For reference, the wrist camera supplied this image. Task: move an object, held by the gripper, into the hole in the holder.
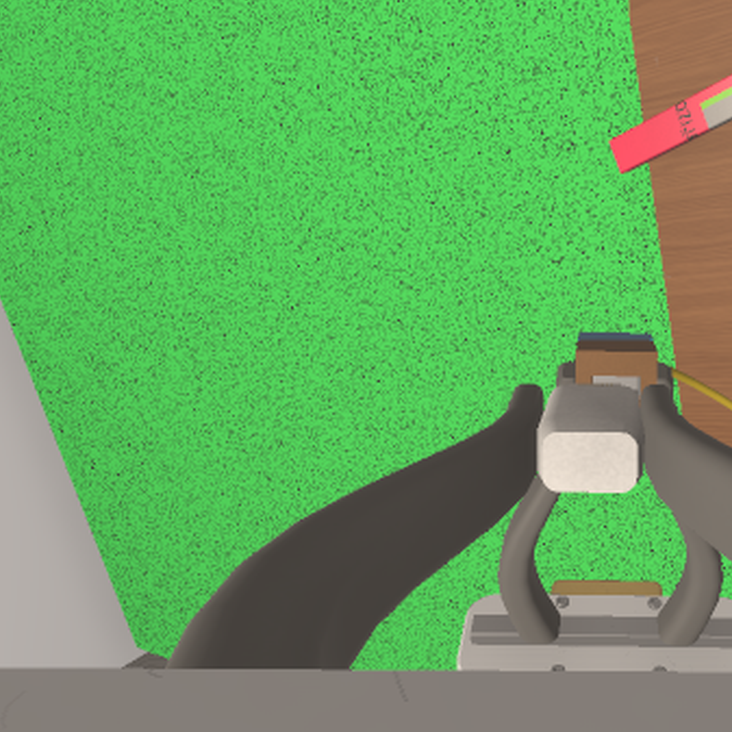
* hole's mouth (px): (616, 390)
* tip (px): (595, 397)
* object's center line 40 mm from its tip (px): (590, 449)

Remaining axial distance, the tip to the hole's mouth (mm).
Unclear when looking along the axis: roughly 0 to 19 mm. A side view would help.
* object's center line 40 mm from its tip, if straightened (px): (593, 454)
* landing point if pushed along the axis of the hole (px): (596, 381)
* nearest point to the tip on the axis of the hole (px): (617, 406)

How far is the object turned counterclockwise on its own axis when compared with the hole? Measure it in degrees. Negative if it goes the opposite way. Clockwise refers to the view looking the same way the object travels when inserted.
0.1

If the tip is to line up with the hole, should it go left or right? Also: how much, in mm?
right, 5.0 mm

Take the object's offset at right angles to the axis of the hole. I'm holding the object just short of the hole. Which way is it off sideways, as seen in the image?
Left.

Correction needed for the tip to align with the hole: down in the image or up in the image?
down

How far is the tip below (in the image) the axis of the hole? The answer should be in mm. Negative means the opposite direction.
-2.1
